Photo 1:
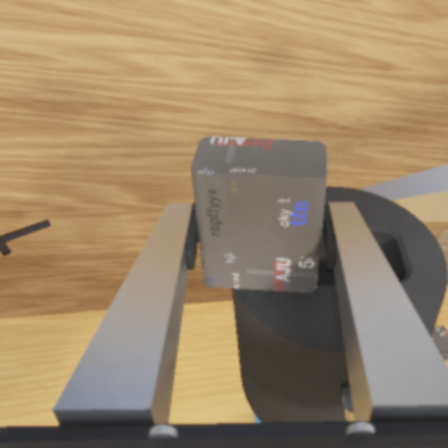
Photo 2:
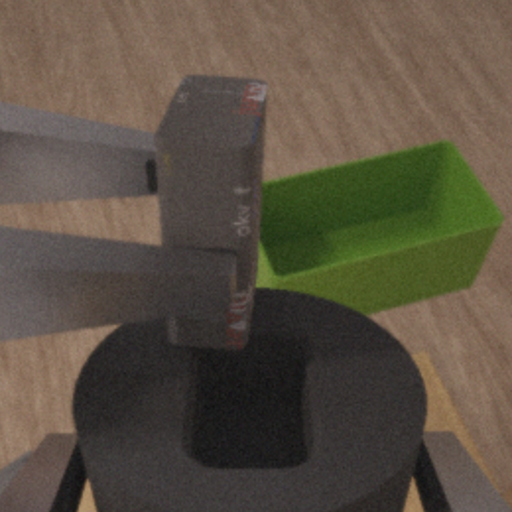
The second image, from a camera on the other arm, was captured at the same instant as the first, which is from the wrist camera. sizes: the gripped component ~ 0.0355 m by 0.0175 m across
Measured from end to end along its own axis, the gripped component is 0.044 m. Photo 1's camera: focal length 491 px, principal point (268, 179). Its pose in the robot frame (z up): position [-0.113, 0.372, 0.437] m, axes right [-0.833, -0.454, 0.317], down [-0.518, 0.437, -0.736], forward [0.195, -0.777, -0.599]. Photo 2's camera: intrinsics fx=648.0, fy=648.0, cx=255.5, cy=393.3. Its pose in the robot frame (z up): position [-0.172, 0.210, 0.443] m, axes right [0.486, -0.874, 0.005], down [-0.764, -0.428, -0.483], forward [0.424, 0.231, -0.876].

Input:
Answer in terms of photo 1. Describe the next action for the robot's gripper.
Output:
Swing the gripped component's back end 2 deg toward the viewer, pivoting on its leading end. Twist it 5 deg anticlockwise, as seen from its back end. Move the gripped component 26.3 mm to the right and 11.1 mm away from the viewer. Then push it straight in.

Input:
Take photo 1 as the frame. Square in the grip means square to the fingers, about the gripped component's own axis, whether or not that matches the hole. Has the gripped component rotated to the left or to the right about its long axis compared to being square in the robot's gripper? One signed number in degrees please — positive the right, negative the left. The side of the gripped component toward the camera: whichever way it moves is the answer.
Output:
-5
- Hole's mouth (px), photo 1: (341, 254)
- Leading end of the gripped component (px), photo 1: (261, 268)
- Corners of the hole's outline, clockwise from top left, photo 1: (279, 230), (395, 228), (411, 280), (281, 283)
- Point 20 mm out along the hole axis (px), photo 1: (346, 211)
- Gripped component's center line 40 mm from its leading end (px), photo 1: (260, 168)
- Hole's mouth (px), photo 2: (252, 387)
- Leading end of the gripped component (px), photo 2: (215, 300)
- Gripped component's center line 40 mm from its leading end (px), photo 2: (215, 128)
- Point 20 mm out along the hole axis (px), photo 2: (252, 306)
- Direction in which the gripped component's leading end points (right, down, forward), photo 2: [-0.04, 0.73, 0.68]
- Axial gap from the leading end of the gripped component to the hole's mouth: 3.3 mm
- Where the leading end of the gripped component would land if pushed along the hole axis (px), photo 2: (216, 312)
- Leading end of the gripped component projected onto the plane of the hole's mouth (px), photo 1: (261, 275)

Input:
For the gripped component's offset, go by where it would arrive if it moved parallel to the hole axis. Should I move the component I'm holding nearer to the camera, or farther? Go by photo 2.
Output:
I should move it nearer.

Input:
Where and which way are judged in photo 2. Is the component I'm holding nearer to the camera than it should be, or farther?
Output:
It's farther than it should be.
